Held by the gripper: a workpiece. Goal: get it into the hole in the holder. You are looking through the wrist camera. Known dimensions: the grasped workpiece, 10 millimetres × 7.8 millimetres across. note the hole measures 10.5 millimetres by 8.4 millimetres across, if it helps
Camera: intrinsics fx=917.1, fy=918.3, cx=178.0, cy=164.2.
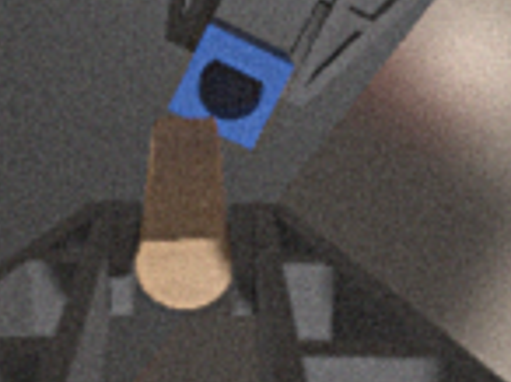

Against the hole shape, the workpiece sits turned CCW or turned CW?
CCW
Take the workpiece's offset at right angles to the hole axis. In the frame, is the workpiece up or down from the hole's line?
It's down from the line in the frame.
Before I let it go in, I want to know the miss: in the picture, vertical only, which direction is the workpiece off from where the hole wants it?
Down
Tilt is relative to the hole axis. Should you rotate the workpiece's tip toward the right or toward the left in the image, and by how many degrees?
Toward the right, 3.5°
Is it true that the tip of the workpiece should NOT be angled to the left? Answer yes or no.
yes
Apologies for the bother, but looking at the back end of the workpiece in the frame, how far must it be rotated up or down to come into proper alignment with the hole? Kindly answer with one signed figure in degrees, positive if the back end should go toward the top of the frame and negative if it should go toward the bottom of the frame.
+7.8°
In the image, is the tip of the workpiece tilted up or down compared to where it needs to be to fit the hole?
up
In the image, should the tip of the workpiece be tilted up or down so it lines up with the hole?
down
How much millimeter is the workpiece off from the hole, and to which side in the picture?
6.4 mm to the left
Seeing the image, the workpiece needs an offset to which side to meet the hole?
The right
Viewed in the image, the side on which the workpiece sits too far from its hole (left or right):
Left
